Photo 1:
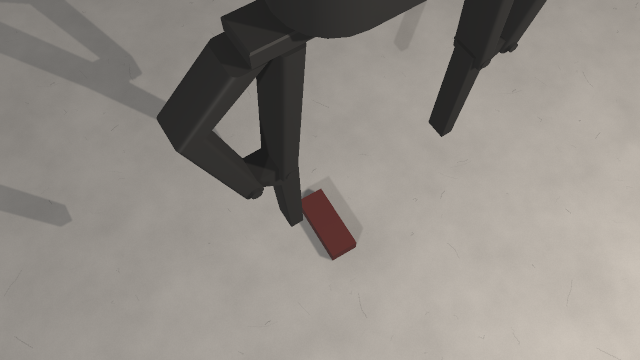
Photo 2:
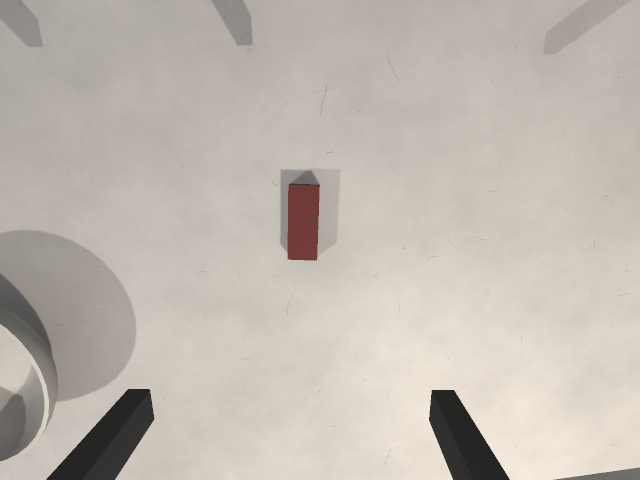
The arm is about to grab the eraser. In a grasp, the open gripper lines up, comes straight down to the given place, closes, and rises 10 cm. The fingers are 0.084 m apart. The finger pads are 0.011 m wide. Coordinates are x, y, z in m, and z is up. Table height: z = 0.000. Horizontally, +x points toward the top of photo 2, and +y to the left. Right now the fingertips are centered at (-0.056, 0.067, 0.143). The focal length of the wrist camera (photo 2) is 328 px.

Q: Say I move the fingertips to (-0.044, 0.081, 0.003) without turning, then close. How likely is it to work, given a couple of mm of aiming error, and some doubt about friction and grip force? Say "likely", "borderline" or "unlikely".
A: likely
